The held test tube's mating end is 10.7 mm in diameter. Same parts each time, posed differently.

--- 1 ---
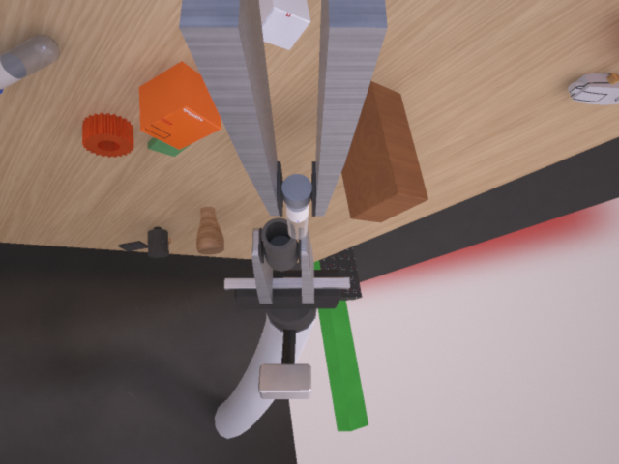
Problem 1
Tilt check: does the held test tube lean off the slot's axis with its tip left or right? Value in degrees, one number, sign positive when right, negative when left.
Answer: -1
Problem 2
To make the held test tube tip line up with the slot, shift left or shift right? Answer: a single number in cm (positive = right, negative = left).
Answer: -1.1
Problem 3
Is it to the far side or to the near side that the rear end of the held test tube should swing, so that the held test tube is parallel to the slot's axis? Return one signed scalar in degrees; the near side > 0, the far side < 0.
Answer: 0
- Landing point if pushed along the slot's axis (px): (297, 232)

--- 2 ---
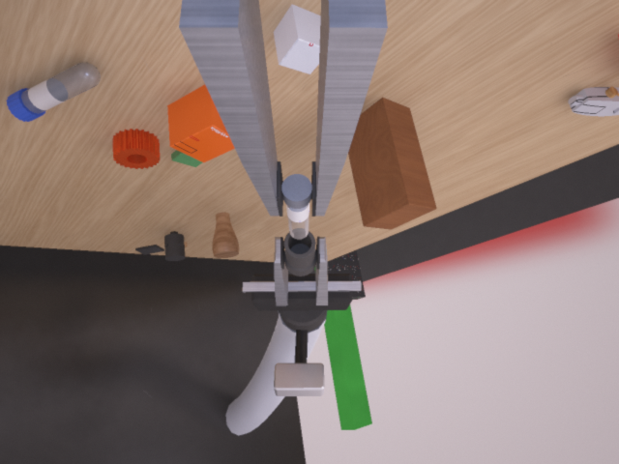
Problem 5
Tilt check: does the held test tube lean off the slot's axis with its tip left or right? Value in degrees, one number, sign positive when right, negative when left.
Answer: 0
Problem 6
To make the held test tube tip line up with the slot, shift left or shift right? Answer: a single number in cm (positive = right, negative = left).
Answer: 0.0
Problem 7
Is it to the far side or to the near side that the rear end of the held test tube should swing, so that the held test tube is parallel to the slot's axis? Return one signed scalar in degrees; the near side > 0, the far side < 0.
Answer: 0
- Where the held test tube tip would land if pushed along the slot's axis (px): (299, 242)

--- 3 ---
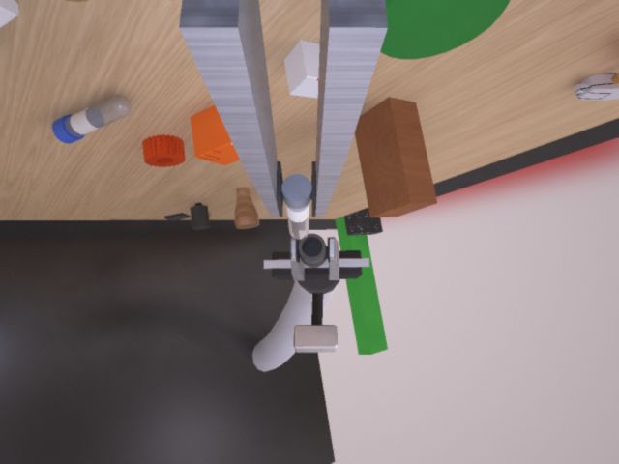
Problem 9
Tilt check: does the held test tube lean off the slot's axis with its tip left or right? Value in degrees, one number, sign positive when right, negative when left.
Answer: -3
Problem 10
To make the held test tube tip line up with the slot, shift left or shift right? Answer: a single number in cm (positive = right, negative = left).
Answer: 0.5
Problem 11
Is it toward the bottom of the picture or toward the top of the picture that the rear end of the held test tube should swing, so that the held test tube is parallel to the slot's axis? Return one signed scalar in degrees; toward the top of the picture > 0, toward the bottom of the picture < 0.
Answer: -10
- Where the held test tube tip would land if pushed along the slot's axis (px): (304, 245)

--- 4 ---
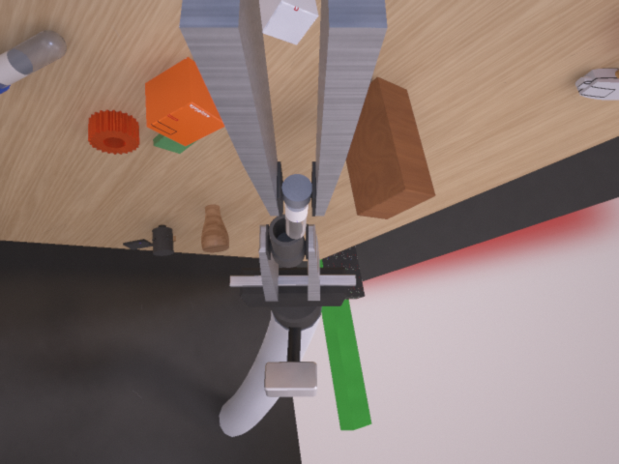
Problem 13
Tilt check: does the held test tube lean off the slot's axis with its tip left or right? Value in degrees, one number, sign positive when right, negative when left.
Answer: -2
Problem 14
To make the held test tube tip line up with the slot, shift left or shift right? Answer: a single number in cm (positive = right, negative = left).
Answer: -0.5
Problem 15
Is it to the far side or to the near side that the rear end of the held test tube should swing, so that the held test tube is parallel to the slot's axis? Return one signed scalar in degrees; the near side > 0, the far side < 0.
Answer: 0
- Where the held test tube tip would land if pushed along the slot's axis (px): (295, 230)

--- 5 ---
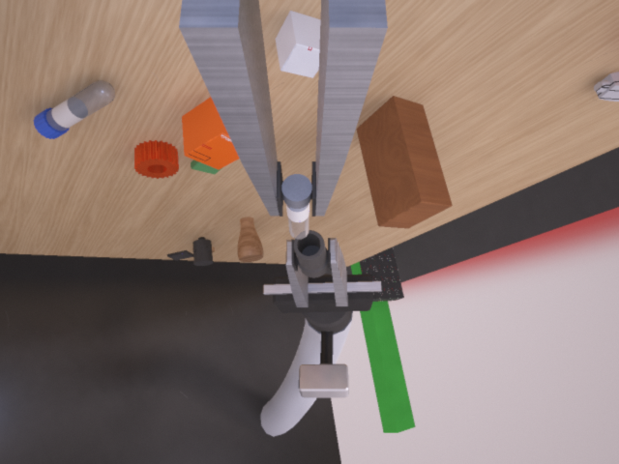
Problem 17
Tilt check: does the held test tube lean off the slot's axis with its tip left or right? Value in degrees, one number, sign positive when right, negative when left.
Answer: -5
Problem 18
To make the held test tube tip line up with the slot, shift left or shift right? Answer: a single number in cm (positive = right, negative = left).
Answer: 0.3
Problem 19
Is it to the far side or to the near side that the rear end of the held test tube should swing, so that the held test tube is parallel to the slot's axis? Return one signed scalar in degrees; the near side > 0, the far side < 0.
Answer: -2
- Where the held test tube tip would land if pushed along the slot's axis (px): (303, 244)

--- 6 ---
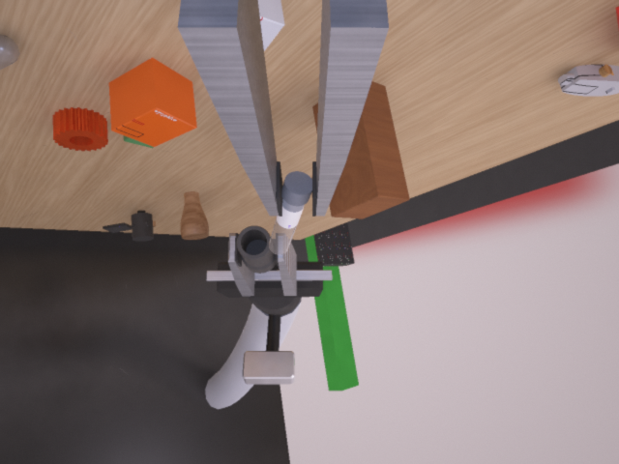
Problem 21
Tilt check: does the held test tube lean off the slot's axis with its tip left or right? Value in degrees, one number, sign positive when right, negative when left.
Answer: -11
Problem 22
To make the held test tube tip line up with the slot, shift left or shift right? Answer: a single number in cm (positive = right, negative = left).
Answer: -1.4
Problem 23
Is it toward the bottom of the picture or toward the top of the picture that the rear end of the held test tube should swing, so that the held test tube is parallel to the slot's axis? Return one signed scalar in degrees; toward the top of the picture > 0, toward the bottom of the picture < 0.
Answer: -18
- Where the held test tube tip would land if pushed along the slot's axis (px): (278, 248)

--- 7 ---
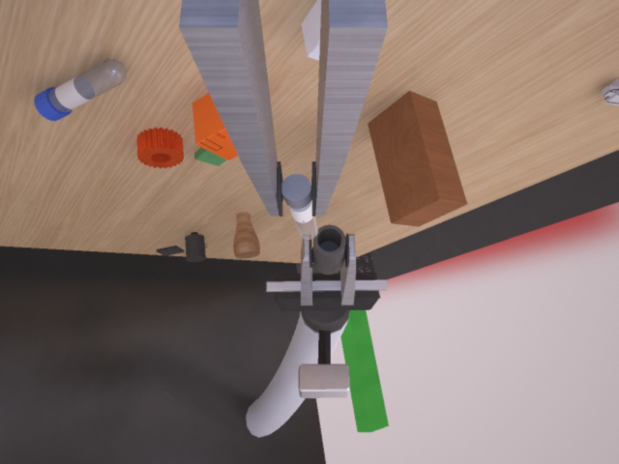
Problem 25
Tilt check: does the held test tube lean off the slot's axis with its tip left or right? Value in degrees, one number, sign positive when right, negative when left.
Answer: 4
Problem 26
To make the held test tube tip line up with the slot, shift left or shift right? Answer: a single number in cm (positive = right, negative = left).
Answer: 1.2
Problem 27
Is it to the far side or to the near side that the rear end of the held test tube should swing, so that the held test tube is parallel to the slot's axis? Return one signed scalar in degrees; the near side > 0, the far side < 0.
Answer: 0
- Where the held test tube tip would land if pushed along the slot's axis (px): (309, 240)

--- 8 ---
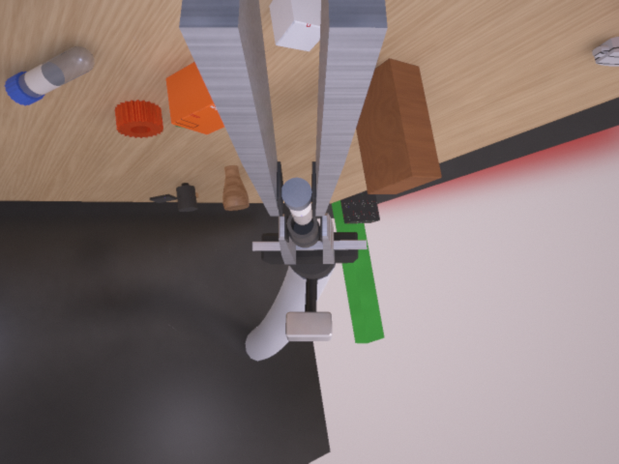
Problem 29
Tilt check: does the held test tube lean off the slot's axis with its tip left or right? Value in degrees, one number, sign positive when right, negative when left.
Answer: 0
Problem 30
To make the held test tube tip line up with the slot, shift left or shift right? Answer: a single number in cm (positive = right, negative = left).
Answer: -0.2
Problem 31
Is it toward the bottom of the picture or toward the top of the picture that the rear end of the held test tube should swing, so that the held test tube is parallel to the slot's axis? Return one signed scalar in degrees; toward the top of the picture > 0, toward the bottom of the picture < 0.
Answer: 0
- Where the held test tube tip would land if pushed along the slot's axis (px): (304, 223)
